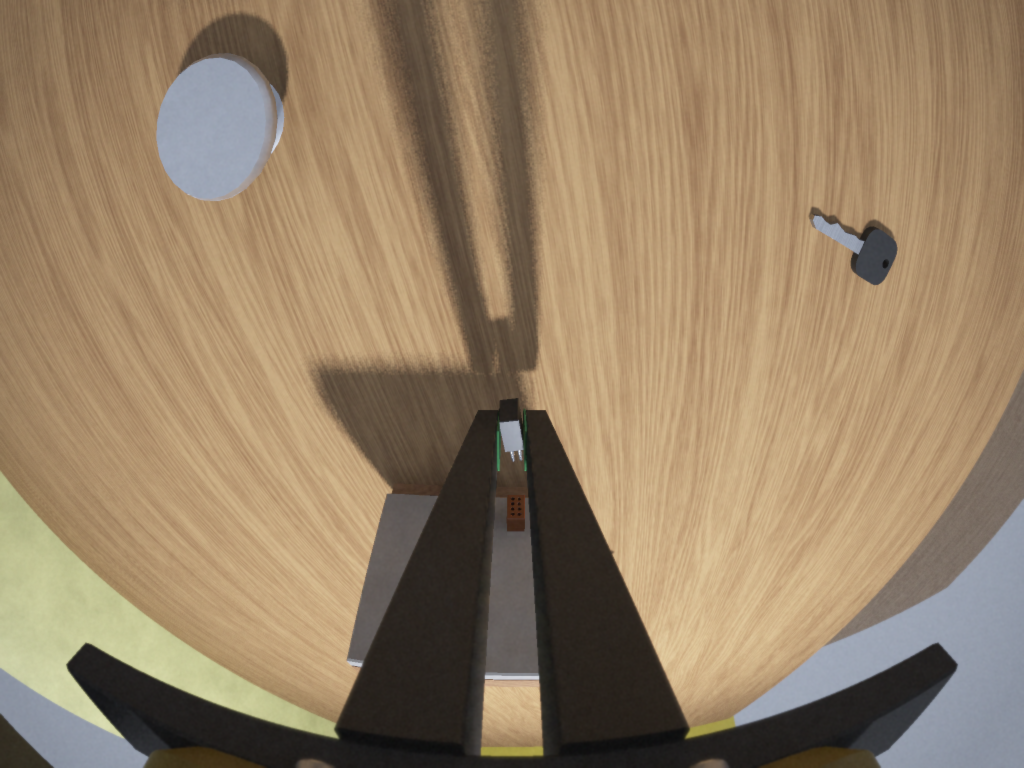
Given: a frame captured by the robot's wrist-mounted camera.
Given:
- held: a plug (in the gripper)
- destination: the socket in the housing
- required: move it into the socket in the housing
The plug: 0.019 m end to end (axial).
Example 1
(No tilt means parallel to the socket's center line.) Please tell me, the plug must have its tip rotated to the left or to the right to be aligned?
To the left.
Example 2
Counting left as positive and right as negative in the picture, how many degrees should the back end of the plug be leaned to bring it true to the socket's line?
-8°
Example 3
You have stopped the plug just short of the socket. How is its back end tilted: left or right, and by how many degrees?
Left, 8°
